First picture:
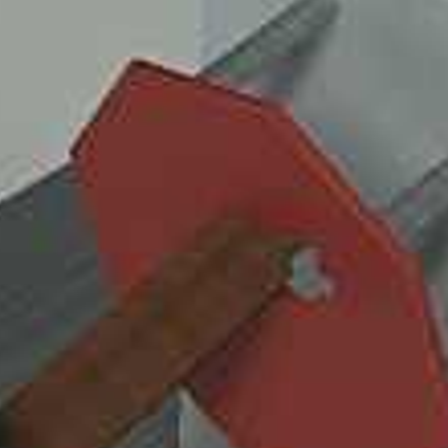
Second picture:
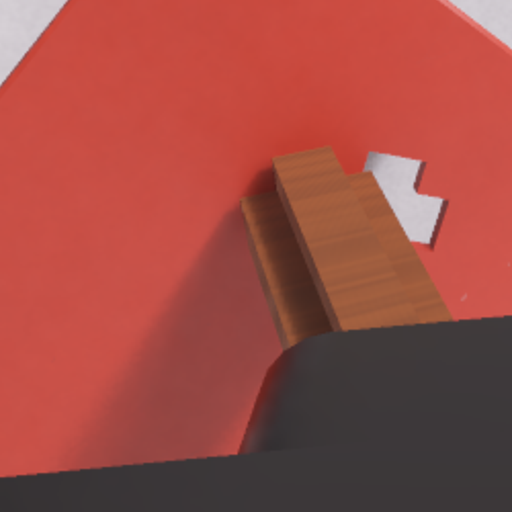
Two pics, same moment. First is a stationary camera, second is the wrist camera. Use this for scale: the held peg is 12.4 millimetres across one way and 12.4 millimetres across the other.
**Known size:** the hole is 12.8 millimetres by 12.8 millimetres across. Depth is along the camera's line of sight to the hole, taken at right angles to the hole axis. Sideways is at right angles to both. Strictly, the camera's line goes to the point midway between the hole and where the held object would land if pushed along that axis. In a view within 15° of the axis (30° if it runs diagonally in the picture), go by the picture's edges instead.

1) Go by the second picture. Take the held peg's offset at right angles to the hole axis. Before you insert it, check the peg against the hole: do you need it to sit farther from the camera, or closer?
Farther
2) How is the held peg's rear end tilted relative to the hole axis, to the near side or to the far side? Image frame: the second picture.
Far side
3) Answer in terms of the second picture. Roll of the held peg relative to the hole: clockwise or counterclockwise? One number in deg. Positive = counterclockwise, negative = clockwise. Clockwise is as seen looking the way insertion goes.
+23.4
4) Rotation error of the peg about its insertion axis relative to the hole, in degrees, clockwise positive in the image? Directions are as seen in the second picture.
-23.4
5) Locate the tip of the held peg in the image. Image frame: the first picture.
(254, 247)
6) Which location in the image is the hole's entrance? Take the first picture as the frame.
(296, 272)
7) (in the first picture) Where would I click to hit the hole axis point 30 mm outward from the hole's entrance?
(131, 400)
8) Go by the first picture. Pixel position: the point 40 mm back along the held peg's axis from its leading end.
(47, 434)
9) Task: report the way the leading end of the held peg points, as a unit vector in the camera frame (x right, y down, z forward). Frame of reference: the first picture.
[0.61, -0.55, 0.57]
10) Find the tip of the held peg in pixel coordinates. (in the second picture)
(310, 209)
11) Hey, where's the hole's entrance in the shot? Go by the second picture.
(380, 215)
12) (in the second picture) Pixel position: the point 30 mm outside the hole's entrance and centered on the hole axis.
(450, 377)
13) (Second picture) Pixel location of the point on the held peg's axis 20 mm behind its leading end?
(358, 317)
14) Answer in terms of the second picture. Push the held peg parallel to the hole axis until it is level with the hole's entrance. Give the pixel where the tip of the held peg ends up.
(309, 206)
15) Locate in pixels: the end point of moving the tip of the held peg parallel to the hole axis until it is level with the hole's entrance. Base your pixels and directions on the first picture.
(257, 245)
